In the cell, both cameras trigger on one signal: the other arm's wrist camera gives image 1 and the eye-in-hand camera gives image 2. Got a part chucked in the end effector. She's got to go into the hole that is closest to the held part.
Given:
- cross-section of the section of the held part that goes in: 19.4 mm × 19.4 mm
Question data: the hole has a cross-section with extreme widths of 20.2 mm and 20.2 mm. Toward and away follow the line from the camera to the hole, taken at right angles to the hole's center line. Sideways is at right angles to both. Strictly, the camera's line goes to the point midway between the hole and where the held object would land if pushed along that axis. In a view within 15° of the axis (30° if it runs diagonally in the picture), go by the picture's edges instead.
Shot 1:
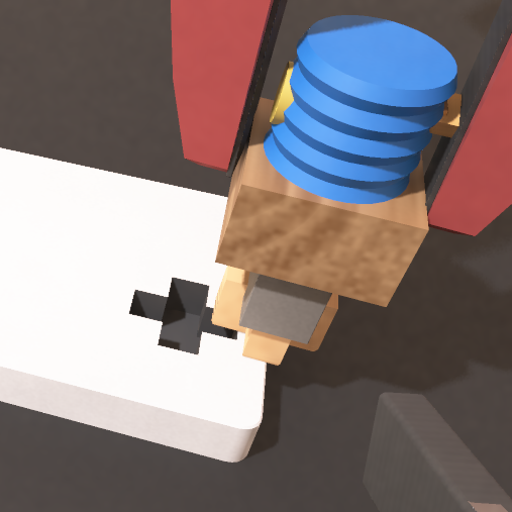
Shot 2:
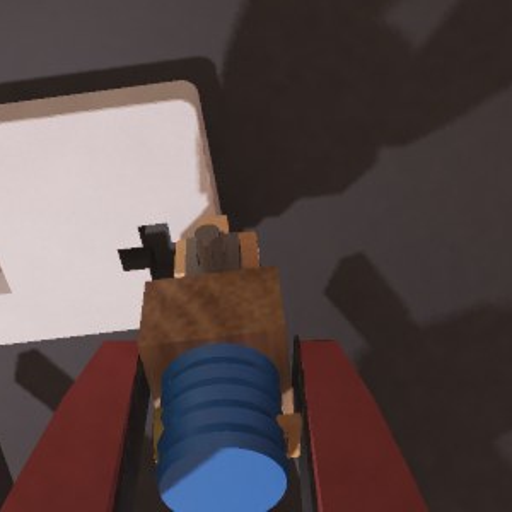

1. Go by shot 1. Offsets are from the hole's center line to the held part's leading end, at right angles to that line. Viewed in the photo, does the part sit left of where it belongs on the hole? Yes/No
No

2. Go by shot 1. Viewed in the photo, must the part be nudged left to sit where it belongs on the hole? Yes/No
Yes

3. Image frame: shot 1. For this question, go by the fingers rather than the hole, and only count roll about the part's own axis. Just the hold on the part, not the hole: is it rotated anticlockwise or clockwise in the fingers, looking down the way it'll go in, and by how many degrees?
Anticlockwise, 7°
